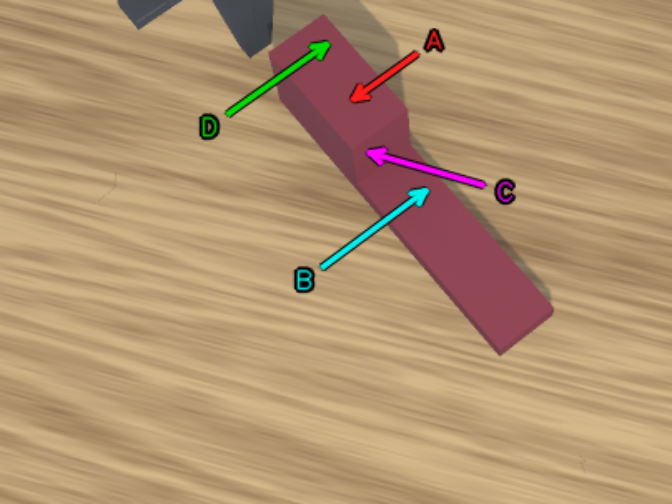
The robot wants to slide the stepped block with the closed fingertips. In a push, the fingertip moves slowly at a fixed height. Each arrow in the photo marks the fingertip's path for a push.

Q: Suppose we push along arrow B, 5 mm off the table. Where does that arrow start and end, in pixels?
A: From (322, 266) to (425, 190)

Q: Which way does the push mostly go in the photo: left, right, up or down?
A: right

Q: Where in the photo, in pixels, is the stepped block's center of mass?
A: (371, 142)

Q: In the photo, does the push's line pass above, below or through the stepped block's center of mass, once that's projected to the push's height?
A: Below it

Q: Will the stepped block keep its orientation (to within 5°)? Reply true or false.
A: false
